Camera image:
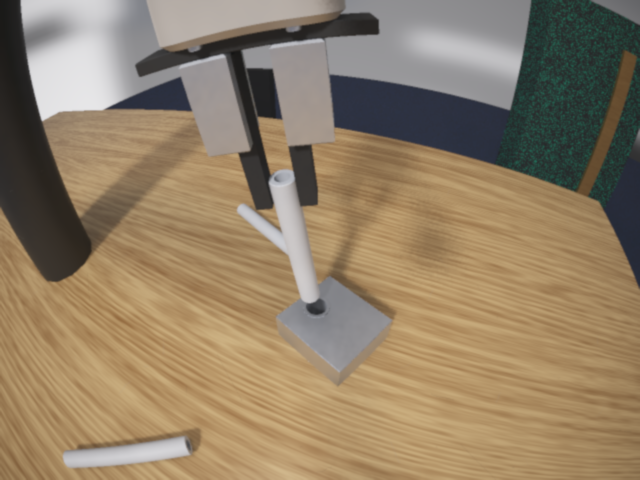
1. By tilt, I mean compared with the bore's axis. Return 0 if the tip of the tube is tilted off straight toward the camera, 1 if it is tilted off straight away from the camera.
1

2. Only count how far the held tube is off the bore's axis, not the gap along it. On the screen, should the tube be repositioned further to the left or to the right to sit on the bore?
It should be repositioned further to the right.

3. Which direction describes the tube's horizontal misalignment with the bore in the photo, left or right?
Left

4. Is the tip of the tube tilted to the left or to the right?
The tip is tilted to the right.

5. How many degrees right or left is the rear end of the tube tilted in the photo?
7° left.
